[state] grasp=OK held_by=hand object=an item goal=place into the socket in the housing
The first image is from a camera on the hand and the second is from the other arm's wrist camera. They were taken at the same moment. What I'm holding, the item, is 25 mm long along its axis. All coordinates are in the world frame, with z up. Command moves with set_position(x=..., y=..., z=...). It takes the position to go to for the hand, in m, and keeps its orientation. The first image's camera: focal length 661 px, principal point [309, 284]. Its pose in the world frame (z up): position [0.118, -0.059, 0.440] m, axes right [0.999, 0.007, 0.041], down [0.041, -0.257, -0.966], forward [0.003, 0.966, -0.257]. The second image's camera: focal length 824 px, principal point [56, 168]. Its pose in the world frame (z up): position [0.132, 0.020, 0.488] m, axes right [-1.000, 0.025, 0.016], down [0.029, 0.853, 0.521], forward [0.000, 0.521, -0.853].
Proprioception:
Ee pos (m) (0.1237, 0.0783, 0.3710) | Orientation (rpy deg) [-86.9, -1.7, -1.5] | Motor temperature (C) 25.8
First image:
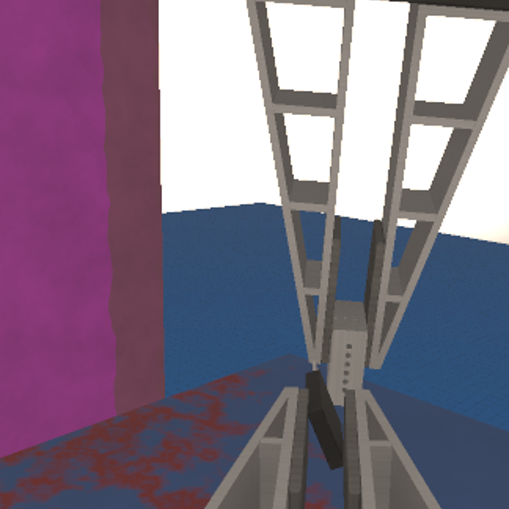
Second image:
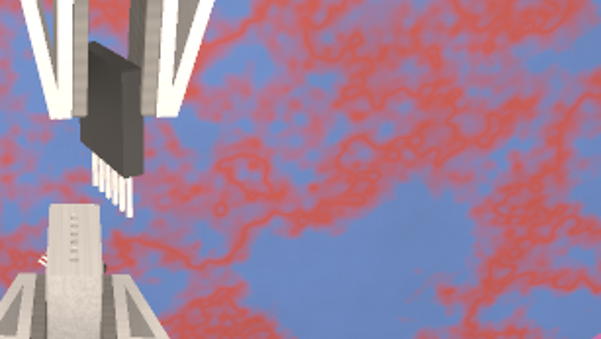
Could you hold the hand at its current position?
set_position(x=0.1237, y=0.0783, z=0.3710)
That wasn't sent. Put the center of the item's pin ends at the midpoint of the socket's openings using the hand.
set_position(x=0.1301, y=0.0847, z=0.3724)
